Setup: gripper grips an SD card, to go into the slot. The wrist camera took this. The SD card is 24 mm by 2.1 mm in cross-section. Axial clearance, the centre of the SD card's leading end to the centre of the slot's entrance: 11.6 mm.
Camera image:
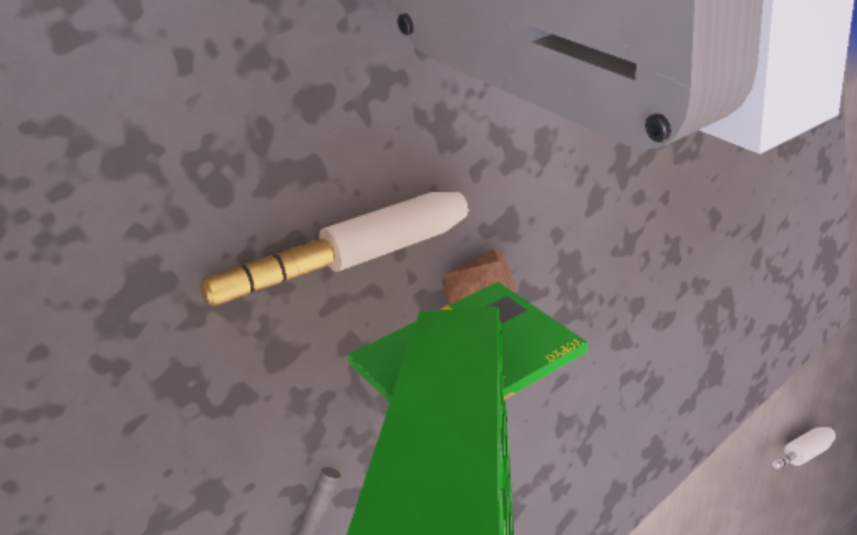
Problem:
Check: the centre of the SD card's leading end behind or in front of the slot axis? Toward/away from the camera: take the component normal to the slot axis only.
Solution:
Behind
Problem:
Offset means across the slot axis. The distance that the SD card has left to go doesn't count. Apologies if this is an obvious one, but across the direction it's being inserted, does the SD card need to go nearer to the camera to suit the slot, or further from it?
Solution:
nearer
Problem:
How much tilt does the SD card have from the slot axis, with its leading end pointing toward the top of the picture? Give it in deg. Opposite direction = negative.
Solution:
-1
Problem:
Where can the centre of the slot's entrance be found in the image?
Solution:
(579, 51)
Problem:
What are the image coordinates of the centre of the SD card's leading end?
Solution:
(541, 314)
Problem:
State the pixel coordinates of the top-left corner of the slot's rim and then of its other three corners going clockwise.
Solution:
(529, 25), (636, 63), (636, 80), (530, 41)
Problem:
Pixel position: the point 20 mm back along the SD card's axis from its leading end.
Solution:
(448, 363)
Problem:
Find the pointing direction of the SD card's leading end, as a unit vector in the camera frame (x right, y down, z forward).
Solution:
[0.79, -0.35, 0.51]
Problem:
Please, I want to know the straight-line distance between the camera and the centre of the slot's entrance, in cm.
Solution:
14.7 cm
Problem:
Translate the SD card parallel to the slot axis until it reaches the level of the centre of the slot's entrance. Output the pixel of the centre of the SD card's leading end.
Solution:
(590, 288)
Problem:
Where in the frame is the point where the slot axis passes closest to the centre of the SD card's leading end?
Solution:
(522, 72)
